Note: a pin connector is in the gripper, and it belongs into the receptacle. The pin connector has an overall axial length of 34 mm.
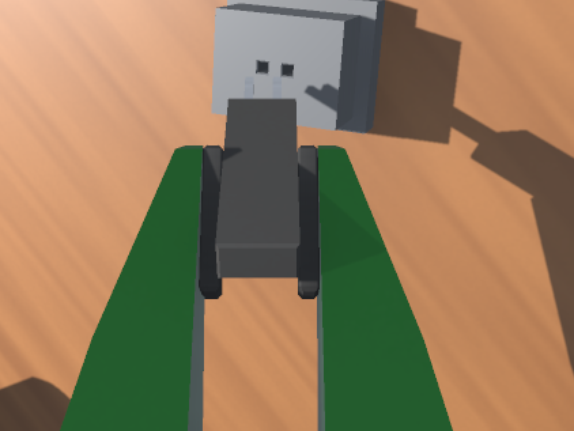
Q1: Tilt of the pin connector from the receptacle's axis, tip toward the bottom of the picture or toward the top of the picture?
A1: up
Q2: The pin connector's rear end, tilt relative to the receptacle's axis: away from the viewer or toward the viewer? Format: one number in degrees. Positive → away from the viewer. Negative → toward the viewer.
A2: -9
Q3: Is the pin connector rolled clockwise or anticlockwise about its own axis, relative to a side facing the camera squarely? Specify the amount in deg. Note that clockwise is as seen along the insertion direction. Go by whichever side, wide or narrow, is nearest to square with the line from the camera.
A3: 2° anticlockwise
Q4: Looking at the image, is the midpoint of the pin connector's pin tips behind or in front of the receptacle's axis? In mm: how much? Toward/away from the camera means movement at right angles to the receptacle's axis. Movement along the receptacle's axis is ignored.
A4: 0.1 mm in front
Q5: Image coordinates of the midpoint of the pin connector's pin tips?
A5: (263, 80)
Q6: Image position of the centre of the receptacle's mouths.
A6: (275, 69)
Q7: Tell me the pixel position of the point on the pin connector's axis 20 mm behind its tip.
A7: (260, 175)
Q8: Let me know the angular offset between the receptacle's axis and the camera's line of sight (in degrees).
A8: 22
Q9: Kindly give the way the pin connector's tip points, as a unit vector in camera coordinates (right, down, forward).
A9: [0.00, -0.61, 0.79]
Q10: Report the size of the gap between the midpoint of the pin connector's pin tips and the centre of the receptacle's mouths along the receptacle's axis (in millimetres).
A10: 5.5
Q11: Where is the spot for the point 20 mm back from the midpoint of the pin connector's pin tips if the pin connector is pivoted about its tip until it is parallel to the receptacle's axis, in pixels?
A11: (196, 109)
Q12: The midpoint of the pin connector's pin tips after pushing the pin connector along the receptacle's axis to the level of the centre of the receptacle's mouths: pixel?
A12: (278, 74)
